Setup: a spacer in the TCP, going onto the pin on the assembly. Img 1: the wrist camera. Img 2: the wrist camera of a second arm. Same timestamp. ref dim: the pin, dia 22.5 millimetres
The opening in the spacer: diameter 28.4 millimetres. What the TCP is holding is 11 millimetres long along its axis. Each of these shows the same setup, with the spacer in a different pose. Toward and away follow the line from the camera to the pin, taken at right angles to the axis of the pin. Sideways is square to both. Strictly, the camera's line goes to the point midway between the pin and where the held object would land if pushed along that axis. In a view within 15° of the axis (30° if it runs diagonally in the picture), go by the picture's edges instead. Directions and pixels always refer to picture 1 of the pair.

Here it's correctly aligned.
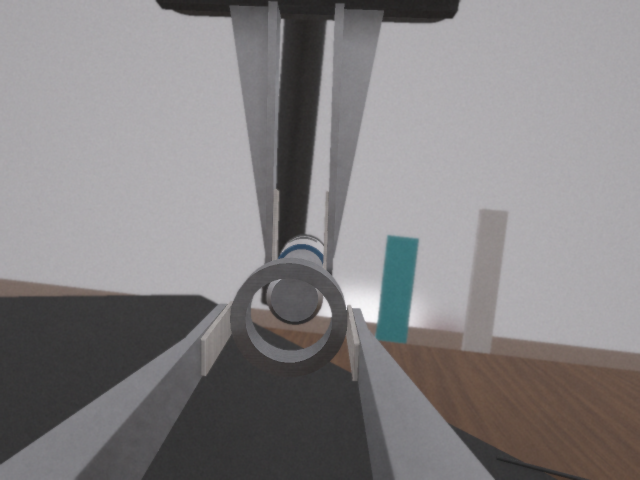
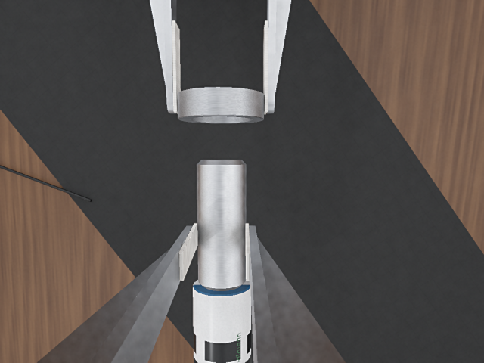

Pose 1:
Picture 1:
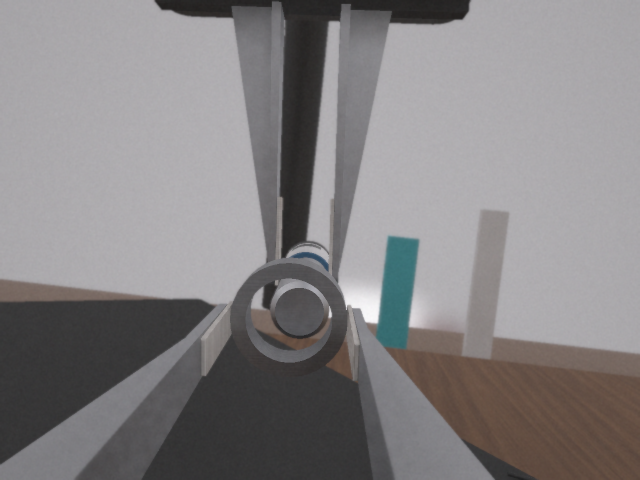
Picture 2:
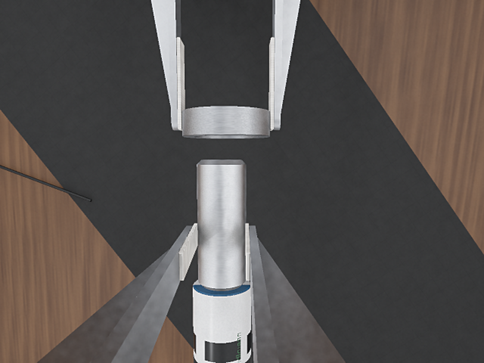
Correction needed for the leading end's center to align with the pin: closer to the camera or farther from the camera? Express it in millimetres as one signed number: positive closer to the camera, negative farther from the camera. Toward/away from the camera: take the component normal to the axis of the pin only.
-2.4

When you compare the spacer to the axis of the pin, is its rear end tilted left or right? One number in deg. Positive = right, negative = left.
0

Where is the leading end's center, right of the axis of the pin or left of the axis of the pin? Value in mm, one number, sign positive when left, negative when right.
2.9

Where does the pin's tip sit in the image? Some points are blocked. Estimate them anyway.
[299, 311]

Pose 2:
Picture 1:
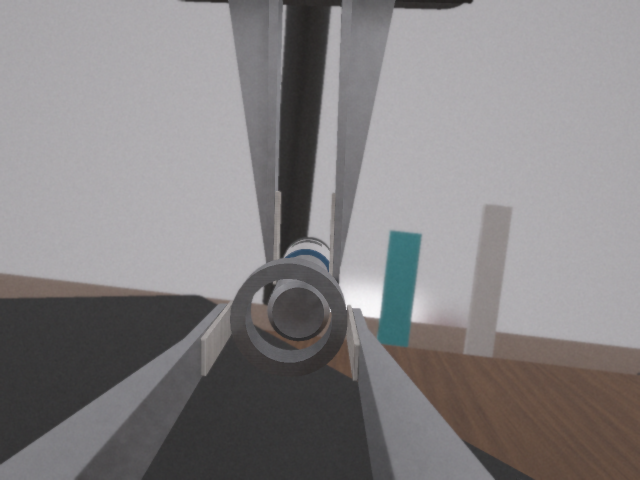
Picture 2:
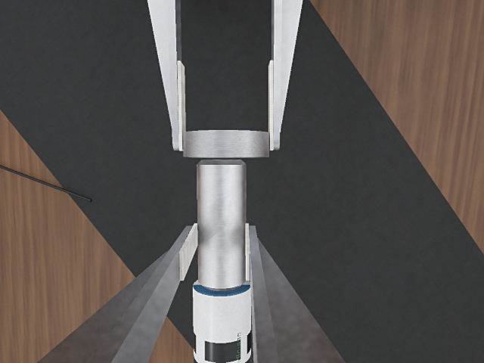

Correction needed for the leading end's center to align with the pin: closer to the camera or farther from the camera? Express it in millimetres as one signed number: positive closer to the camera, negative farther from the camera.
-0.3

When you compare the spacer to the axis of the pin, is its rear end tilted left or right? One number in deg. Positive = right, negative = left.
0

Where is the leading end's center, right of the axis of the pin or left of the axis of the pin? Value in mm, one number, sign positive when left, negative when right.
2.5

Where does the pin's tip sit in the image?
[298, 312]

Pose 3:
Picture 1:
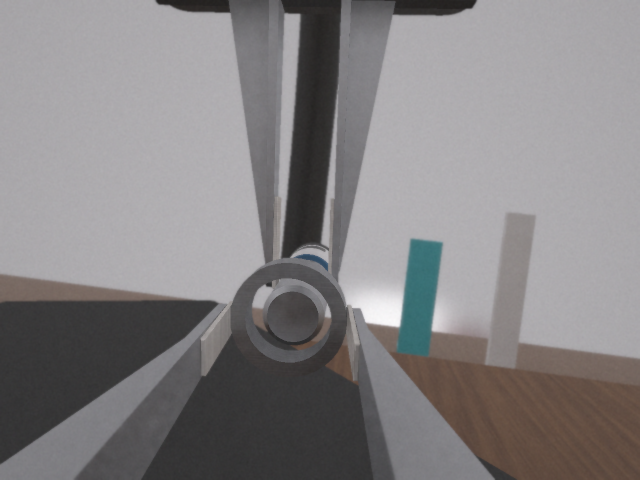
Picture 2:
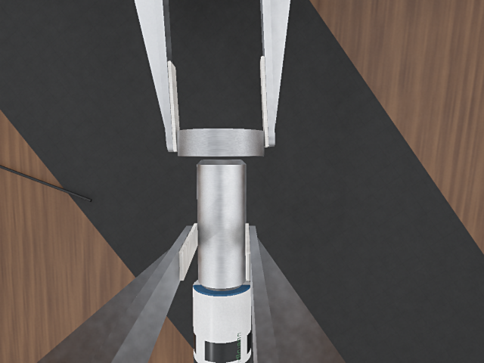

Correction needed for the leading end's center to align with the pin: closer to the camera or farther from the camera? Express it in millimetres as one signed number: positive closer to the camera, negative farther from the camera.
-2.2

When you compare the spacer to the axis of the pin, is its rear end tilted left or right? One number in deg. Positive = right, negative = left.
0

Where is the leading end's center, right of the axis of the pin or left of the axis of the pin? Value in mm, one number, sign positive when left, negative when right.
0.9

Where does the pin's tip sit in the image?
[292, 316]
